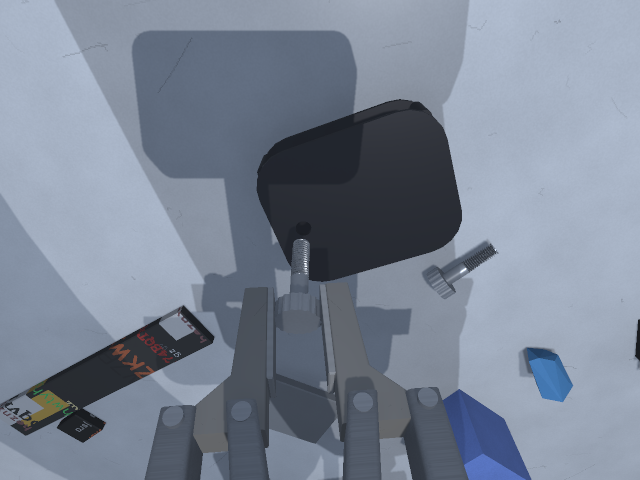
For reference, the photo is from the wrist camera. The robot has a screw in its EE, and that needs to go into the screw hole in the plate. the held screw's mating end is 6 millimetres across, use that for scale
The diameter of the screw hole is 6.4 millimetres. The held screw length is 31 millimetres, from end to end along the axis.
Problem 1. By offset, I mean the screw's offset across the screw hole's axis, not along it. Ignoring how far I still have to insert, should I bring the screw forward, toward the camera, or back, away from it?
I should bring it back.
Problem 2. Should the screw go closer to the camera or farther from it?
Farther
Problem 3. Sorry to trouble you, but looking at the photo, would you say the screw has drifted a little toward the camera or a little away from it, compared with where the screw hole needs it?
toward
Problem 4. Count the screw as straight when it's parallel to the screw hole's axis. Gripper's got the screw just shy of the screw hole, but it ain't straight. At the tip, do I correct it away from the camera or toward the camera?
Away
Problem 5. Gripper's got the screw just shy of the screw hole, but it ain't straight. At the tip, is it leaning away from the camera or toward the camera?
Toward
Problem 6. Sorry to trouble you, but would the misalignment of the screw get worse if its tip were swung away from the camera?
No
